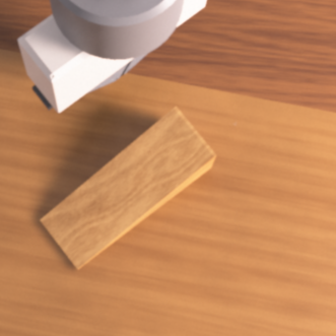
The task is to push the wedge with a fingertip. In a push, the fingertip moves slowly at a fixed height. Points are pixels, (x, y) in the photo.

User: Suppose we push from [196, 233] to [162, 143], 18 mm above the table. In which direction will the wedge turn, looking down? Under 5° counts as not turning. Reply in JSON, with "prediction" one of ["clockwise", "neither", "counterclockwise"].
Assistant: {"prediction": "counterclockwise"}
